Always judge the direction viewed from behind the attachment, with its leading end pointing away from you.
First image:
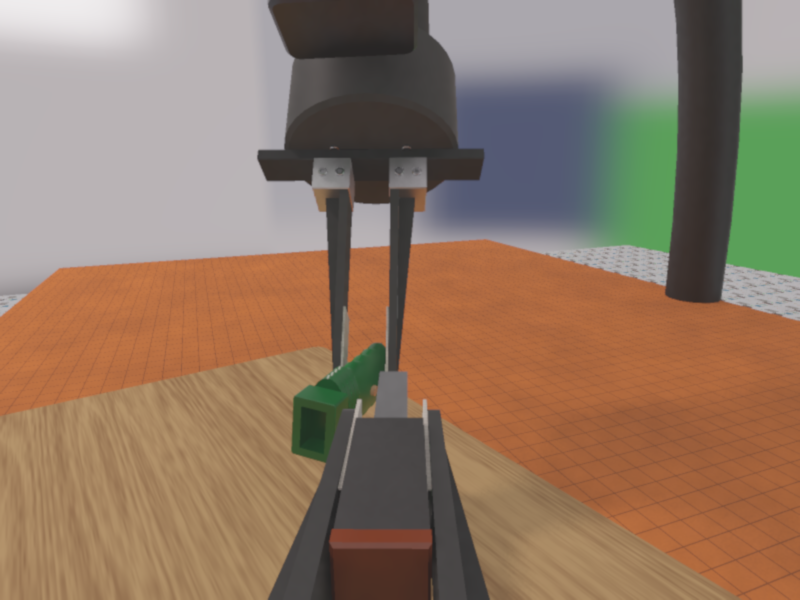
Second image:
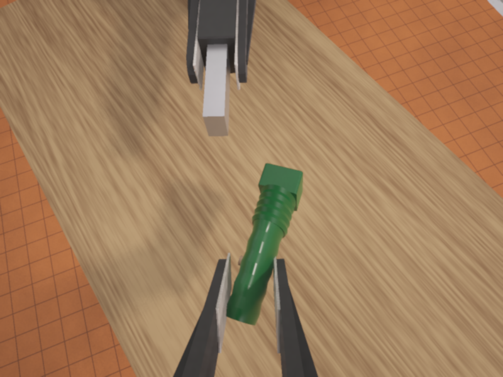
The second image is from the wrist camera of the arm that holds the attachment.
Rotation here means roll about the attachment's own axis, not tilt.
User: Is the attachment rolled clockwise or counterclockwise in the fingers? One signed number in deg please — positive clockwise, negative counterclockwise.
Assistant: -6

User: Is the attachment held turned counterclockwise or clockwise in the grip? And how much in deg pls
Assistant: Counterclockwise, 6°
